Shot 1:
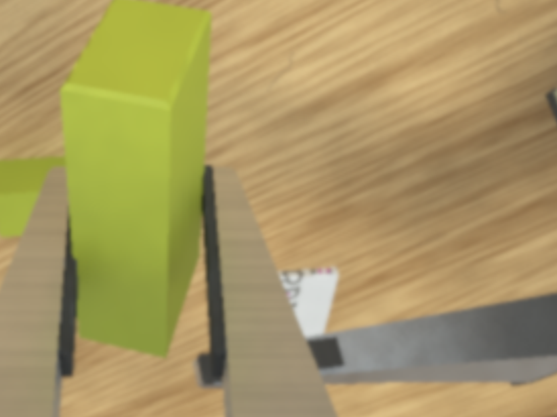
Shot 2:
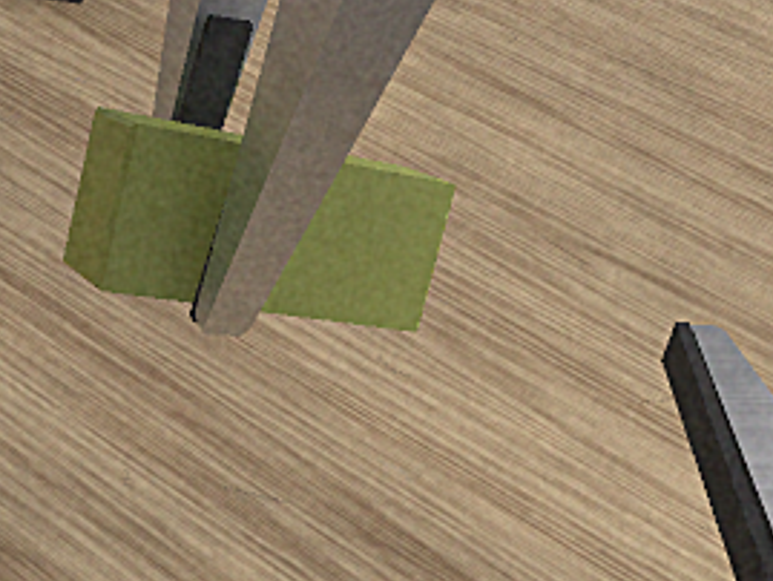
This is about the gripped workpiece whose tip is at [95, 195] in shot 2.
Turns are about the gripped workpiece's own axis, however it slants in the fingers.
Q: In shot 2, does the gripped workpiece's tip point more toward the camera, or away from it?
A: Toward
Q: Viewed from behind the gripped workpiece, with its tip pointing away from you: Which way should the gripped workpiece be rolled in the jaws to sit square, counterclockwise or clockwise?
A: Counterclockwise
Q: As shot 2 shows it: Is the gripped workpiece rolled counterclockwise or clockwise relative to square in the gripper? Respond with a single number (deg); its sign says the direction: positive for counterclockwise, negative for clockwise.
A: 16
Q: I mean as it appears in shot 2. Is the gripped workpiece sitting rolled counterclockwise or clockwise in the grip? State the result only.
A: Counterclockwise
